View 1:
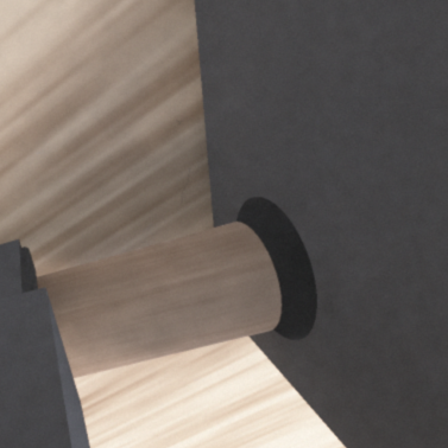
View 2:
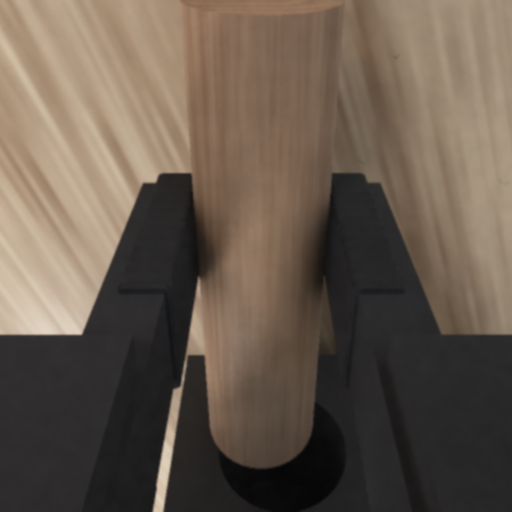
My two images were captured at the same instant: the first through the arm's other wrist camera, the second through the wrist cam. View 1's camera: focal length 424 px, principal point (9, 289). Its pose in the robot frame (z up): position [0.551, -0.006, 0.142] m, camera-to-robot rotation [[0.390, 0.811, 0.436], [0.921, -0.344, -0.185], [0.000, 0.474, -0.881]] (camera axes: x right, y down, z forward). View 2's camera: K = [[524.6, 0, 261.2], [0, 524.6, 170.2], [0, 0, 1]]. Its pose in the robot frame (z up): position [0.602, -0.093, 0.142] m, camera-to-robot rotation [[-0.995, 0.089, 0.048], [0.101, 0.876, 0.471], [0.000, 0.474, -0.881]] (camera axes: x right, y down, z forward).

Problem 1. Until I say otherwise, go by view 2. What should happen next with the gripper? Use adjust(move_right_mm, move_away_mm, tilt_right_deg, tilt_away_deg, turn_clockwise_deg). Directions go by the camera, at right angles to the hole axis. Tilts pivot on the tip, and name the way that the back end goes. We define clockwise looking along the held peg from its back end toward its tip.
adjust(5.4, -6.8, 0, 1, 0)

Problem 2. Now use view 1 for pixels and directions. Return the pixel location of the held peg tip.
(248, 276)

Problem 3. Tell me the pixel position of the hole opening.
(270, 268)

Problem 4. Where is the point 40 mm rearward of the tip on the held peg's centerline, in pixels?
(85, 319)

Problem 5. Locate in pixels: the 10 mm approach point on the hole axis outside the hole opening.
(223, 280)

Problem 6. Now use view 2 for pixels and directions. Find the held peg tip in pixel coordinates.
(261, 418)

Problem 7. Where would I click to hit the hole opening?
(281, 446)

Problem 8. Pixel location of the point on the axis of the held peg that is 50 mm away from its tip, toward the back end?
(261, 269)

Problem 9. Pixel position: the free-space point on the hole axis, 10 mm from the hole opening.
(282, 420)

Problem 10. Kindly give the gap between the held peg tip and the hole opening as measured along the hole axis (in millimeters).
1.4 mm

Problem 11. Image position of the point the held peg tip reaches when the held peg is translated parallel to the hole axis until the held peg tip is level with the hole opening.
(261, 421)

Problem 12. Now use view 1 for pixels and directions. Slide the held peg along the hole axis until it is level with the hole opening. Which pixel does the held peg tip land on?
(254, 274)
